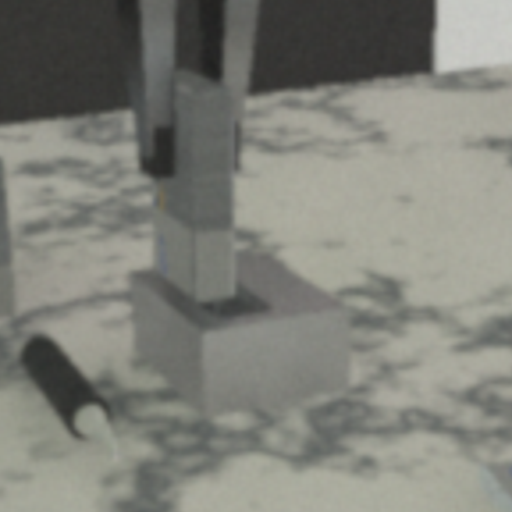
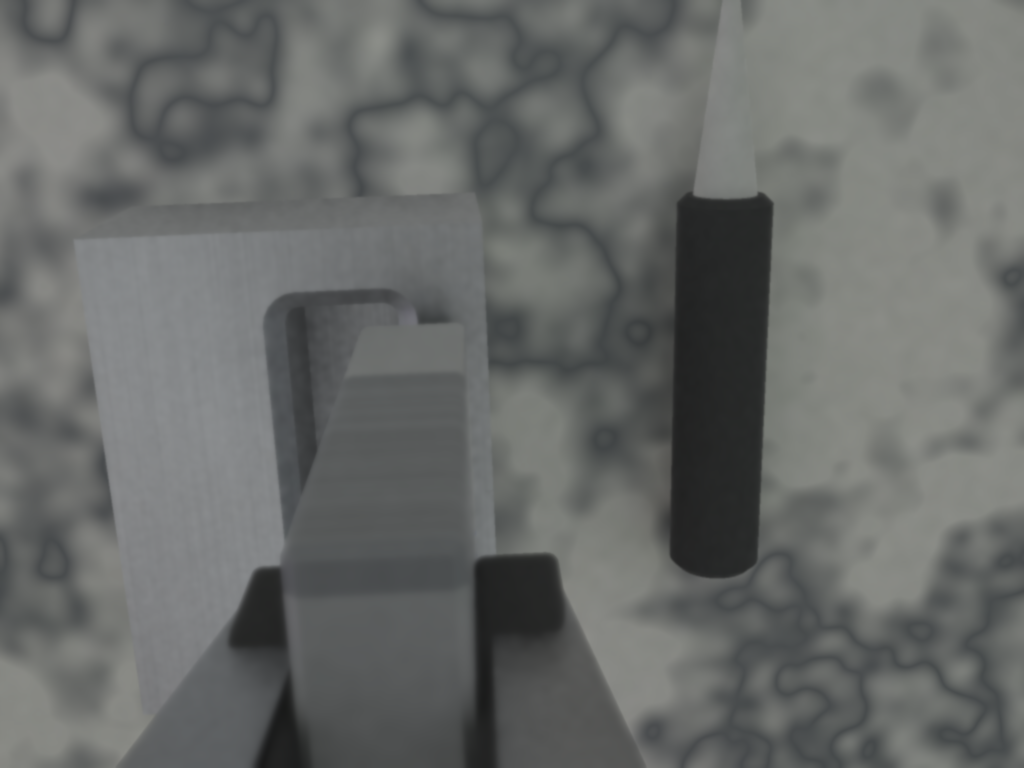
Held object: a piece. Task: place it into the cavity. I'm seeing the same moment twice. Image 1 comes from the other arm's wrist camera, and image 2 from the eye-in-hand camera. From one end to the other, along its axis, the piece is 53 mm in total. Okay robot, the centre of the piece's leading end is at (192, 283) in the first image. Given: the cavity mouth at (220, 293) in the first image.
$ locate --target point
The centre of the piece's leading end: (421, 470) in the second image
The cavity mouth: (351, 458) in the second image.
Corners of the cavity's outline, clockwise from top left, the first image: (176, 279), (216, 273), (266, 308), (223, 316)
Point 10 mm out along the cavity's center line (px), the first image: (218, 257)
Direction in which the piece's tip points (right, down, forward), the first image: [-0.01, 0.95, 0.32]
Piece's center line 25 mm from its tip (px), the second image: (411, 576)
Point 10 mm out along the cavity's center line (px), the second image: (344, 494)
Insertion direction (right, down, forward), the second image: [-0.07, -0.29, 0.95]
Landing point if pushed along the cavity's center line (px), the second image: (422, 457)
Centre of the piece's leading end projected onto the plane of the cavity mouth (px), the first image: (193, 297)
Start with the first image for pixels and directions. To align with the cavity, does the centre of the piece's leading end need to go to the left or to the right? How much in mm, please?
7.2 mm right
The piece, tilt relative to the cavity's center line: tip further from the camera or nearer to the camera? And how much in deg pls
0 degrees
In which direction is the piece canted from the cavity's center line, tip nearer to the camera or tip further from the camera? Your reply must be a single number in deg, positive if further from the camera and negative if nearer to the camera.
0
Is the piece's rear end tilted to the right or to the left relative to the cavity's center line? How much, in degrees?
1 degree right
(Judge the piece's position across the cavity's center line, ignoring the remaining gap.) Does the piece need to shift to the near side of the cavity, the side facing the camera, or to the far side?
far
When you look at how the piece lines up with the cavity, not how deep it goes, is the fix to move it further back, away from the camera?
Yes
